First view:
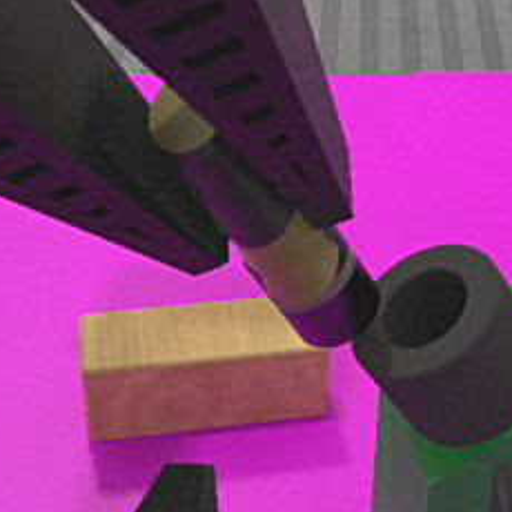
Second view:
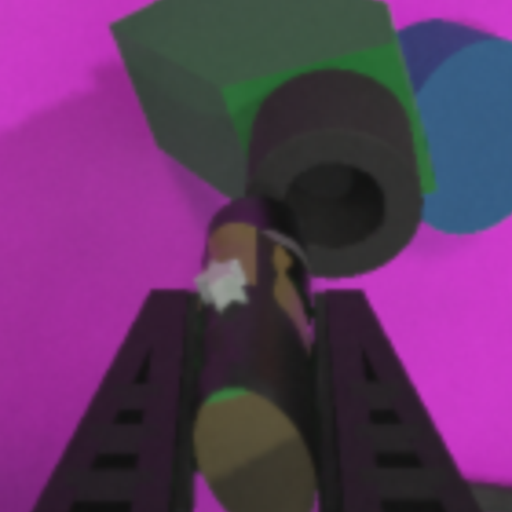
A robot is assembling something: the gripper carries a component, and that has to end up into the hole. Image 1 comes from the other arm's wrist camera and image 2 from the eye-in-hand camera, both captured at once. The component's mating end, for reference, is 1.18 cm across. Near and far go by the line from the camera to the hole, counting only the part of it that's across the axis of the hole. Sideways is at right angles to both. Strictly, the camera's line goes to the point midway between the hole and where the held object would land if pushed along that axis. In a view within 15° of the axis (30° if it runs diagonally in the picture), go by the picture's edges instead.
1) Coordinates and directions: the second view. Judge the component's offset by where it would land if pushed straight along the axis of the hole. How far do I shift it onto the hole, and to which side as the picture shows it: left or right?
9 mm to the right
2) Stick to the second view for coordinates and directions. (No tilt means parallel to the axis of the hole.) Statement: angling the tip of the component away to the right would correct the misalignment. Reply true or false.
true
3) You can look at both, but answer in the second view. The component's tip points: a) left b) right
a
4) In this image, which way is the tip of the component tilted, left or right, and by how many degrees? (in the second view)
Left, 2 degrees
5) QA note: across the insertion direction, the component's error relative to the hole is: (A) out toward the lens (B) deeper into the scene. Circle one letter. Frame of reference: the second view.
B
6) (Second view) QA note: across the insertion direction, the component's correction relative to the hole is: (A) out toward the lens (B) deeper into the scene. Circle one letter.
A
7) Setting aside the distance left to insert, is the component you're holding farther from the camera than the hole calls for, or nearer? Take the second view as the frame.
Farther
